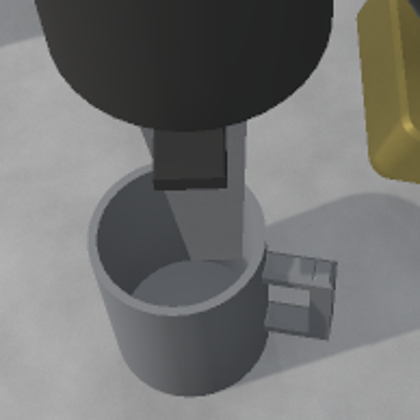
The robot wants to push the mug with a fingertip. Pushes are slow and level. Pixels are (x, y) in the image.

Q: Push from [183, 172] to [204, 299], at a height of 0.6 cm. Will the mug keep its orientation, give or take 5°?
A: Yes
